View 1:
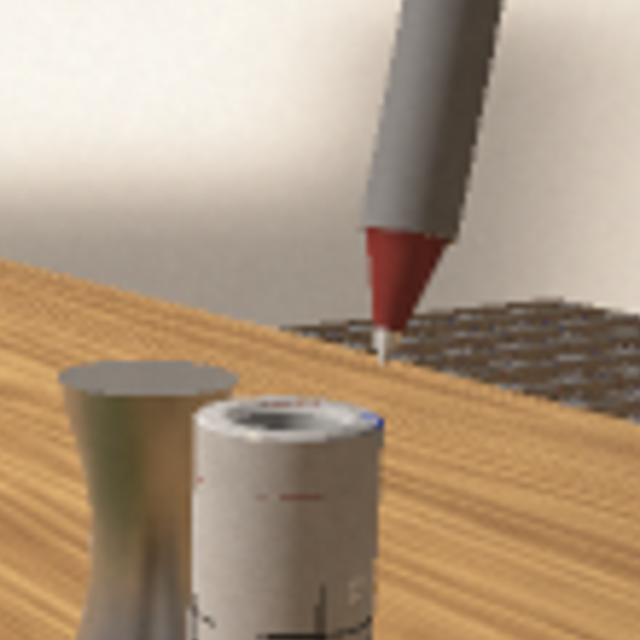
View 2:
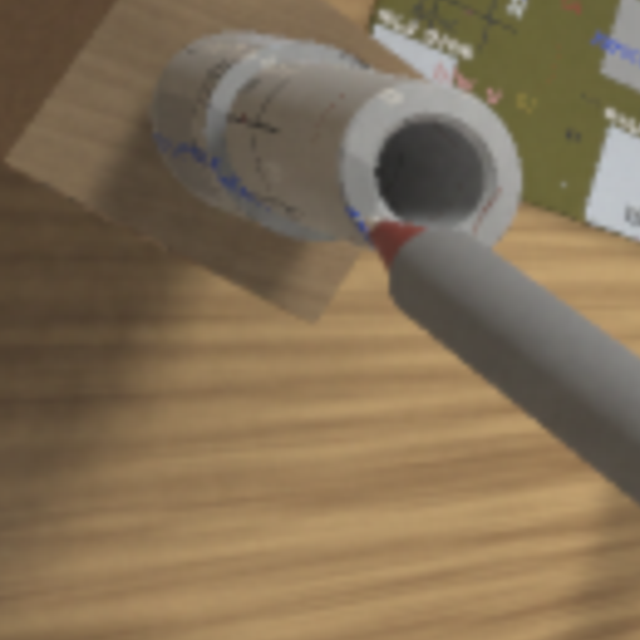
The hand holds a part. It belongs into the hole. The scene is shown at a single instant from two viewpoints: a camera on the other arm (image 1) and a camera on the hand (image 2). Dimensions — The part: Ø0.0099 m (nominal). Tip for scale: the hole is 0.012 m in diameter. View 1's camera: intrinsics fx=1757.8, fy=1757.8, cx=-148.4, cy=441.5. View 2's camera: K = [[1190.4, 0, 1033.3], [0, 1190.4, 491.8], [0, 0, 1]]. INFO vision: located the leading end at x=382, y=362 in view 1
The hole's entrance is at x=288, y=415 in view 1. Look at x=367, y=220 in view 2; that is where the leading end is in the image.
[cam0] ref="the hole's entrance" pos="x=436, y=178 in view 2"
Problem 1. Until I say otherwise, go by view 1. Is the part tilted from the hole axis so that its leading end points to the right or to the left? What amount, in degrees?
7.9° left
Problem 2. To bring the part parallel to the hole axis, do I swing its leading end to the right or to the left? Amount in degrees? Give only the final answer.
7.9° right
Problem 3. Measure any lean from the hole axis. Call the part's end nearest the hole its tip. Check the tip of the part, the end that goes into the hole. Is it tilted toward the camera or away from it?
Toward the camera
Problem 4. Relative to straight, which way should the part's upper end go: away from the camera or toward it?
Its upper end should go toward the camera.
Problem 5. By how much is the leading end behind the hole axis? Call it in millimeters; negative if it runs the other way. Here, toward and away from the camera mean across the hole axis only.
-5.5
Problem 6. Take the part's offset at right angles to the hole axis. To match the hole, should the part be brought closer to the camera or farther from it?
Farther
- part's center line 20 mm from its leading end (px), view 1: x=419, y=172
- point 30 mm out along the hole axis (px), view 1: x=299, y=138
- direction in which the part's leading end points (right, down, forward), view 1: [-0.17, 0.98, 0.08]
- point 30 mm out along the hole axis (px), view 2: x=586, y=220
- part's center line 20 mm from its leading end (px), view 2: x=477, y=304
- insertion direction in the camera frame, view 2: [-0.77, -0.29, 0.57]
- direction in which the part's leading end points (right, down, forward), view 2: [-0.75, -0.49, 0.43]
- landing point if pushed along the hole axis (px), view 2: x=336, y=209
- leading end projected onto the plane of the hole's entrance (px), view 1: x=379, y=431
